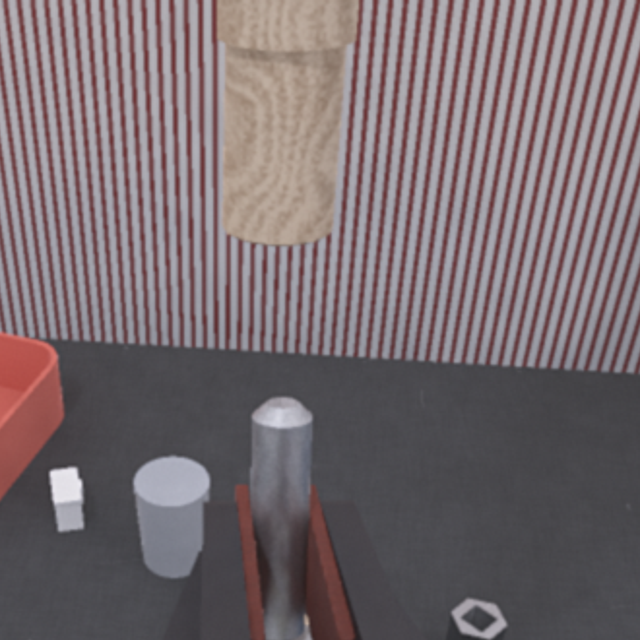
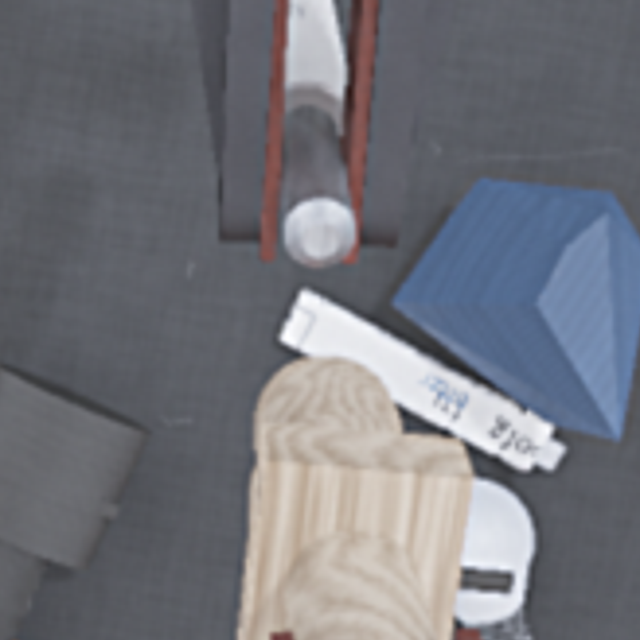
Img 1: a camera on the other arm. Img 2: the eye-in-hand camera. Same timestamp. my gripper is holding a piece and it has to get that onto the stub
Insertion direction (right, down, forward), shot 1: [0.02, 0.91, 0.40]
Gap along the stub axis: 19.2 mm
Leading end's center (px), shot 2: (325, 421)
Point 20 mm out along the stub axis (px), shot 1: (286, 239)
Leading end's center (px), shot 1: (277, 226)
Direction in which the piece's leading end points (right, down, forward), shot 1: [0.00, 0.84, 0.54]
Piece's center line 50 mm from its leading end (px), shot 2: (358, 623)
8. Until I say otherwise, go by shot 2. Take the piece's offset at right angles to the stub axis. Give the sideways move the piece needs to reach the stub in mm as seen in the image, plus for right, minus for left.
+1.8 mm
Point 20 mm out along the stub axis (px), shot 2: (331, 319)
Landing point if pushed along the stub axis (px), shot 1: (274, 373)
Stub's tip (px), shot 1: (282, 403)
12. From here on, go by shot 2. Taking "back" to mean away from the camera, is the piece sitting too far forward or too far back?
too far back
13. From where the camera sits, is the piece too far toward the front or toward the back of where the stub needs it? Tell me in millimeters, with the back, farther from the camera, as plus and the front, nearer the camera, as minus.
+11.0 mm
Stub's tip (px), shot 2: (320, 240)
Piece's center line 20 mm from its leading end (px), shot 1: (285, 58)
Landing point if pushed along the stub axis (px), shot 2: (316, 339)
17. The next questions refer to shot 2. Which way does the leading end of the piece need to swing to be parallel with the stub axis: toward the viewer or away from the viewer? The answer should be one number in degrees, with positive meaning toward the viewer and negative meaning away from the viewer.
+9
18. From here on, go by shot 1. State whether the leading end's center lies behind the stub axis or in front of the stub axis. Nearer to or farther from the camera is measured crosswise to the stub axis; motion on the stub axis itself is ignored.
Behind
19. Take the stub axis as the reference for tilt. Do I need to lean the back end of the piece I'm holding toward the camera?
No.
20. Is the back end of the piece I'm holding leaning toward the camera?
Yes.
